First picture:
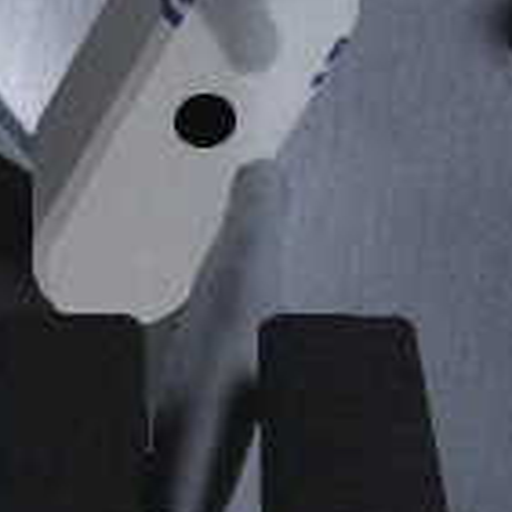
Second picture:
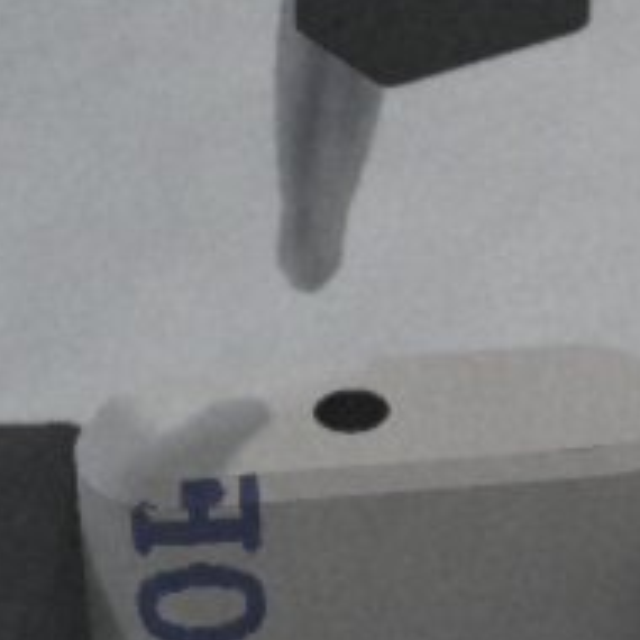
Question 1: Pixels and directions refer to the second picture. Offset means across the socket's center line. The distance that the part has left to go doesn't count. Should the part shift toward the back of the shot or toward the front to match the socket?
Toward the front

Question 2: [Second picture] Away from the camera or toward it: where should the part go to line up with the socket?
Toward it

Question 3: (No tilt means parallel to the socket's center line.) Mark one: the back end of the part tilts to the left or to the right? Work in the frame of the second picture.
right

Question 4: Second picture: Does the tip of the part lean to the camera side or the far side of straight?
It leans to the far side, by 13.7°.

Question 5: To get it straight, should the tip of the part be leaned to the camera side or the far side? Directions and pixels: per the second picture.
Lean it 13.7° to the camera side.

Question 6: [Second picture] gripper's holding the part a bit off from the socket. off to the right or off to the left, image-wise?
to the left
